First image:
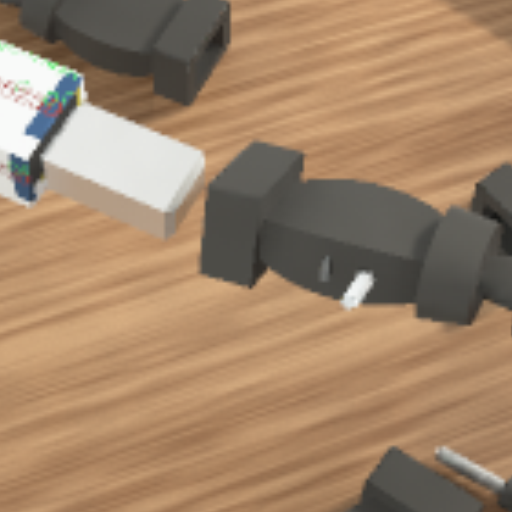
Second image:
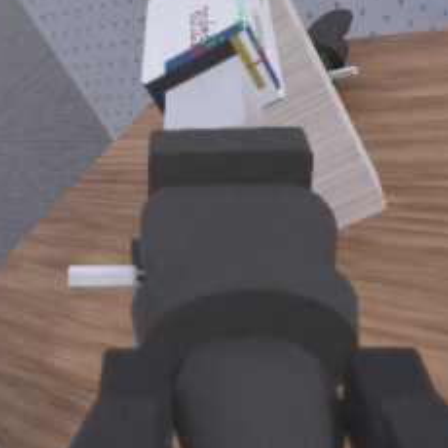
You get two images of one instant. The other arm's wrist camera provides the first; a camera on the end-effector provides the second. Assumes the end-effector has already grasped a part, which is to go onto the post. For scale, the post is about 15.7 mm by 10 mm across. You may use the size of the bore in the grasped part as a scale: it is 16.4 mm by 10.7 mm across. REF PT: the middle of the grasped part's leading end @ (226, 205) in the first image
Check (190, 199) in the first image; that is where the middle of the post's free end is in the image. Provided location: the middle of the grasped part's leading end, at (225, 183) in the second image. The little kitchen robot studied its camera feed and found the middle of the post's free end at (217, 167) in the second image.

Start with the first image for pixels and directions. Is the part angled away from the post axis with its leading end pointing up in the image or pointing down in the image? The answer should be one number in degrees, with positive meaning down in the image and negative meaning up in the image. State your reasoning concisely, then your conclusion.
Leading end at (226, 205)
50 mm back along its center line: (478, 272)
If it were straight, that would be at (467, 309)
The difference has a component of 37.8 px up in the image
At about 5.43 px/mm, that's 37.8 / 5.43 = 7.0 mm
Its tail end leans asin(7.0 / 50) = 8° that way, so its leading end points down in the image
So: 8
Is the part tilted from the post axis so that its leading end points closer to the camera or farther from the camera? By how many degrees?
3° farther
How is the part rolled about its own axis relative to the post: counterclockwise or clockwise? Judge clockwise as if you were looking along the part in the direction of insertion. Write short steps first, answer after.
Across its leading end, its midline runs from (222, 249) to (231, 160)
Matched to the post, that would run from (231, 234) to (221, 174)
So it's rolled about 29° clockwise
So: Clockwise
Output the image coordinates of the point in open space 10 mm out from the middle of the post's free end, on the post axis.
(237, 219)
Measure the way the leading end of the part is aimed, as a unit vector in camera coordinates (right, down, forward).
[-0.91, -0.25, 0.32]
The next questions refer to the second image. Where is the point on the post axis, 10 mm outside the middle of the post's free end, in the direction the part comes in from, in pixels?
(218, 198)
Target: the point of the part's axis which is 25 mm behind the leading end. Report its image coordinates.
(234, 252)
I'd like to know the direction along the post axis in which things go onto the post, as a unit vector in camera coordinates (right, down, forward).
[0.08, -0.64, 0.77]
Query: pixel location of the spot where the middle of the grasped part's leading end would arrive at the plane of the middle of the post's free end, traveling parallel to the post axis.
(223, 161)
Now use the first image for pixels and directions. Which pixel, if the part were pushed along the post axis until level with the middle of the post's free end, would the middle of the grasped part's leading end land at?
(194, 191)
